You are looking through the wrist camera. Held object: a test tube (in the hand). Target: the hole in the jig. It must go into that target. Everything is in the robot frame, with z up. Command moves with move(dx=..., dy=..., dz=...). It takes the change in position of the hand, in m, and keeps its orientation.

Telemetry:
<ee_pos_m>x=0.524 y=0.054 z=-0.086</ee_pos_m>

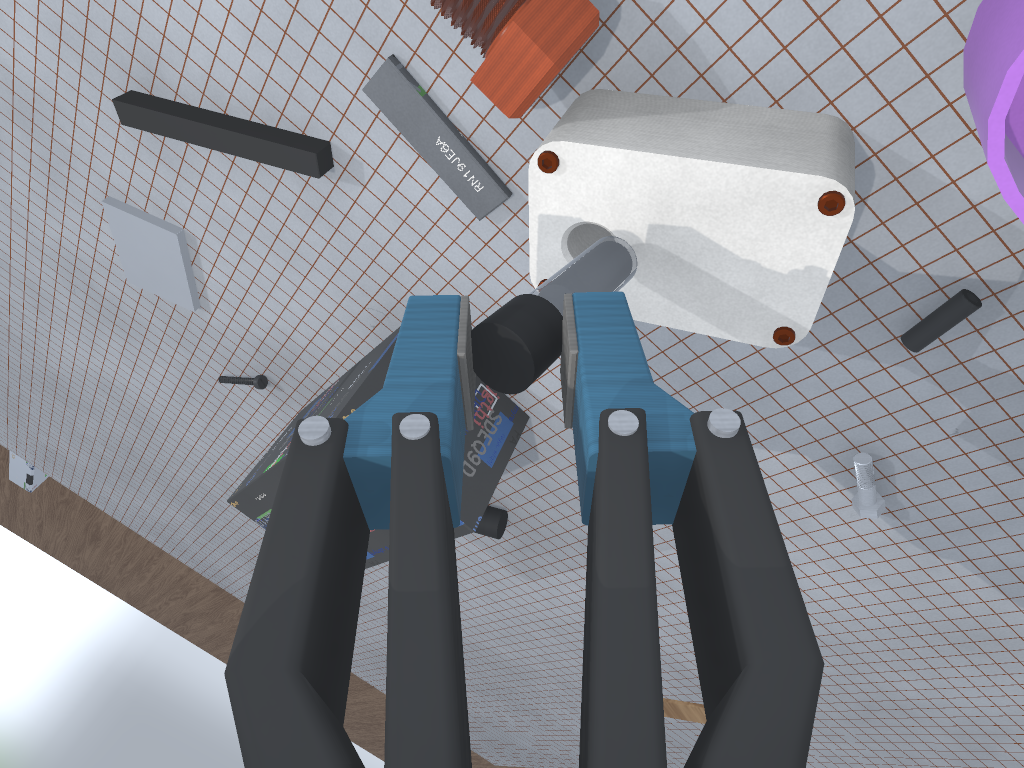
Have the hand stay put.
move(dx=0.000, dy=0.000, dz=0.000)
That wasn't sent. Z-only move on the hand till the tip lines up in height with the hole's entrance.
move(dx=0.000, dy=0.000, dz=-0.006)
